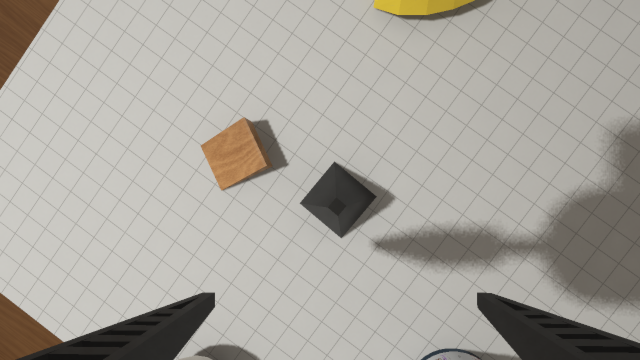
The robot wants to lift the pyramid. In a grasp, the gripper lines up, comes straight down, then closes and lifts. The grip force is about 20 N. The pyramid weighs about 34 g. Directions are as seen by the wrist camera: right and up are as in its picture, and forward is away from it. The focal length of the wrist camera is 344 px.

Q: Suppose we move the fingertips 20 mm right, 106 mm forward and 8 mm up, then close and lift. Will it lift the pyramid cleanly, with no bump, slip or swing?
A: No.

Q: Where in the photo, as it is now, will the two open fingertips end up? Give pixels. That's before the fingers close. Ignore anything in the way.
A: [288, 236] and [435, 235]

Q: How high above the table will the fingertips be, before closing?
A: 13 mm

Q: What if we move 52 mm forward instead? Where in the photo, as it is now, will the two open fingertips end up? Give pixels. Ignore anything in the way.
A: [243, 266] and [432, 266]

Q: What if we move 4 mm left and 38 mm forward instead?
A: [229, 273] and [432, 272]

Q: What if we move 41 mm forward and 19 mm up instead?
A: [239, 236] and [439, 234]

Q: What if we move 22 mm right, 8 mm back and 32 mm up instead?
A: [267, 222] and [549, 218]

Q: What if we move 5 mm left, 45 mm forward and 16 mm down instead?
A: [232, 299] and [427, 300]

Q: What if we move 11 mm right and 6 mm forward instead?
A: [246, 294] and [498, 294]

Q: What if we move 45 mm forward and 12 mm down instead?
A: [241, 293] and [436, 293]
